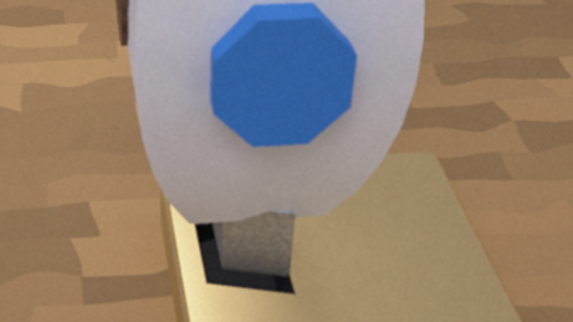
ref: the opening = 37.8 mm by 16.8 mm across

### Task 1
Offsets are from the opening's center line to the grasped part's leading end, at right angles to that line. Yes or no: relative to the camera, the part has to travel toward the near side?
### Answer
Yes
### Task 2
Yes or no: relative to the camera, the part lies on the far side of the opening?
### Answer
Yes
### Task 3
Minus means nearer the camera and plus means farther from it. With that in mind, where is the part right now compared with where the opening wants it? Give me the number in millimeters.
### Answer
+0.8 mm
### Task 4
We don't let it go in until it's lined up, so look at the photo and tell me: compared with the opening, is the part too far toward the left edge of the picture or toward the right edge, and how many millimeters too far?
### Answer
Toward the right edge, 1.2 mm
